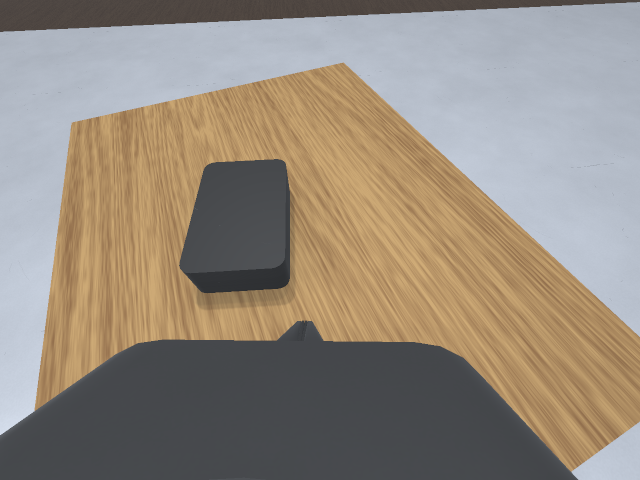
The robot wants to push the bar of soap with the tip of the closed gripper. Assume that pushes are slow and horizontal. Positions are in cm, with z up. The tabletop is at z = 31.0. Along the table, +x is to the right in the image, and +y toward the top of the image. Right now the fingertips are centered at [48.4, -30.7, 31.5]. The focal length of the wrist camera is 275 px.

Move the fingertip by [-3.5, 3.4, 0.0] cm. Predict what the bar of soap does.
It slides, and turns clockwise by about 10° (seen from above).

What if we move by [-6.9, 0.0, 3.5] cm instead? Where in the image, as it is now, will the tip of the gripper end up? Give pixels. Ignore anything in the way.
[131, 299]
